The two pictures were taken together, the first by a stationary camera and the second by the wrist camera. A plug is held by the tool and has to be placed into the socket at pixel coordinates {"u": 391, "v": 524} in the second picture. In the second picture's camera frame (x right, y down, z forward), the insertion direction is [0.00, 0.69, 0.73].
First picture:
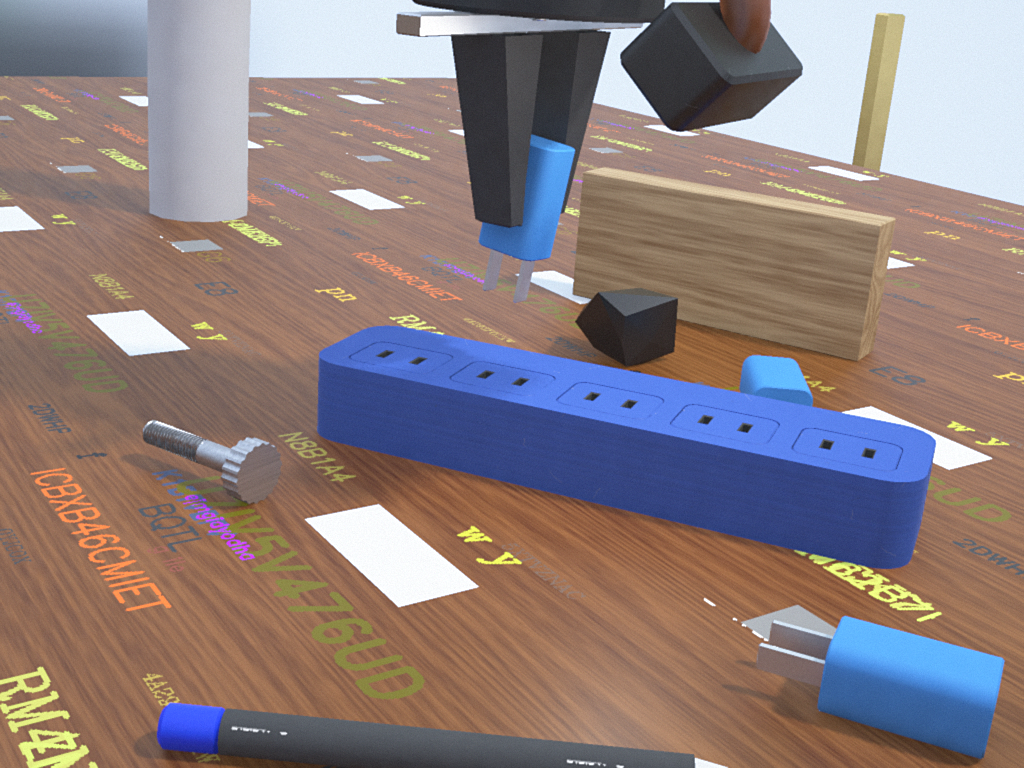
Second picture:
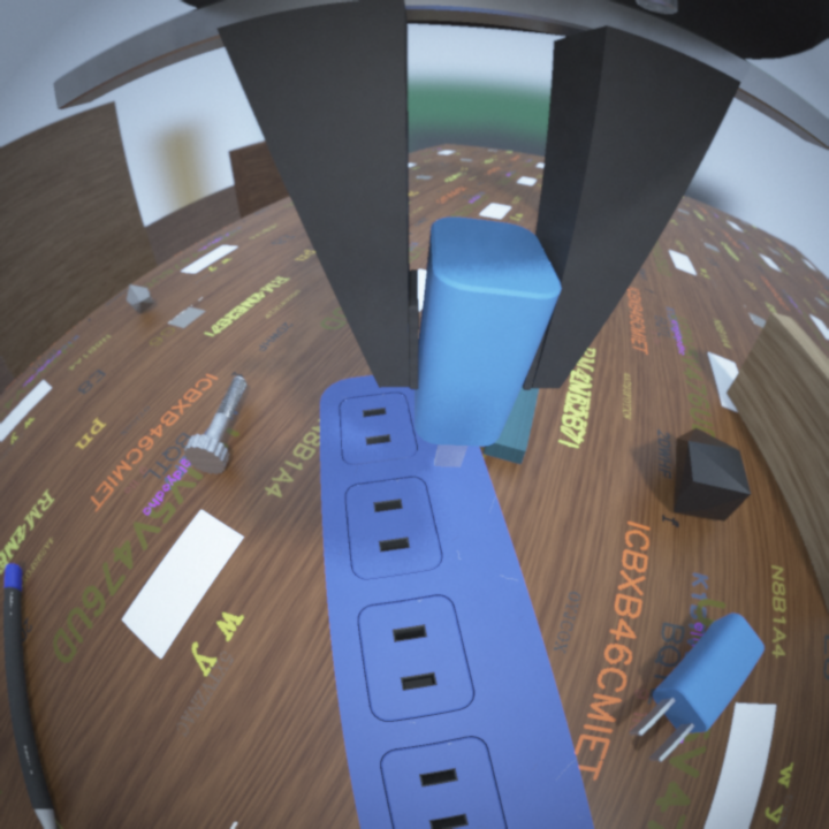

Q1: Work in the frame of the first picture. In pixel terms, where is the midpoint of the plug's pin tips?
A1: [504, 295]

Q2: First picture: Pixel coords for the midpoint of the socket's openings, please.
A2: [502, 378]

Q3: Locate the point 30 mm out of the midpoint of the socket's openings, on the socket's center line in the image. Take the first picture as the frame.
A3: [509, 291]

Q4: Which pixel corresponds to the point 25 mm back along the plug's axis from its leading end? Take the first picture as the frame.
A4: [519, 225]

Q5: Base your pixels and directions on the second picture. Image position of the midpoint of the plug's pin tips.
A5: [446, 442]

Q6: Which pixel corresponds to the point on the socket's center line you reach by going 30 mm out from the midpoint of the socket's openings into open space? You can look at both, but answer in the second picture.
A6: [383, 462]

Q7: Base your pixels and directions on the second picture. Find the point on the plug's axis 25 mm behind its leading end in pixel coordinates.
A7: [463, 376]

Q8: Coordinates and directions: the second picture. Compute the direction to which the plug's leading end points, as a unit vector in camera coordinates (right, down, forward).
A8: [-0.07, 0.59, 0.80]

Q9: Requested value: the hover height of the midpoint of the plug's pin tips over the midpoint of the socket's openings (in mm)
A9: 23.4

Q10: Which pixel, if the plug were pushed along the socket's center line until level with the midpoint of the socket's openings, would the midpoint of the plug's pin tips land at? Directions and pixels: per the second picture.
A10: [441, 491]

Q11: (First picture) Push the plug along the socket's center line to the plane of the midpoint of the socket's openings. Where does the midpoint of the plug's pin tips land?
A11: [499, 360]

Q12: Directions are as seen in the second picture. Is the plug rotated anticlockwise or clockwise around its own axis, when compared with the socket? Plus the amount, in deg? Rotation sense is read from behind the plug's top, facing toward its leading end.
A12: 10° clockwise

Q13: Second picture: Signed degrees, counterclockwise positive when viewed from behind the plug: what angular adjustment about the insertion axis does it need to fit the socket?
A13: +10

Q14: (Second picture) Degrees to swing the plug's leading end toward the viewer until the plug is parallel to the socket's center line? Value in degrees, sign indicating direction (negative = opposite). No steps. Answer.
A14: 7

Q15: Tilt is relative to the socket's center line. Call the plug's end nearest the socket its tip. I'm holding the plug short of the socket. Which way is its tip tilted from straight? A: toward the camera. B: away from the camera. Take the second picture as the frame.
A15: B

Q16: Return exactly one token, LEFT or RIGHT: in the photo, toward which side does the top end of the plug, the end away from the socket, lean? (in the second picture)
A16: RIGHT

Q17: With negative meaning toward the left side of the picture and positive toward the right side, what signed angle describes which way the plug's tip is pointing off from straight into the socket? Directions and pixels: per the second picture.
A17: -4°

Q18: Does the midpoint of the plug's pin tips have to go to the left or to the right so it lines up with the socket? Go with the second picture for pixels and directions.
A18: Left

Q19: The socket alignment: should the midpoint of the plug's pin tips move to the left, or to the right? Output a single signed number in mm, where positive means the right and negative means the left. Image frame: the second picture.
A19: -14.7

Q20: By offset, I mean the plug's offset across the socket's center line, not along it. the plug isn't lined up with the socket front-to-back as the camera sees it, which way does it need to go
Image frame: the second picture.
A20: forward, toward the camera

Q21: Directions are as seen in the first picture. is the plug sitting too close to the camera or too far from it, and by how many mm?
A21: too far from the camera, 18.3 mm

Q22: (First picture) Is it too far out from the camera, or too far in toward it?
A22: Too far out from the camera, 18.3 mm.
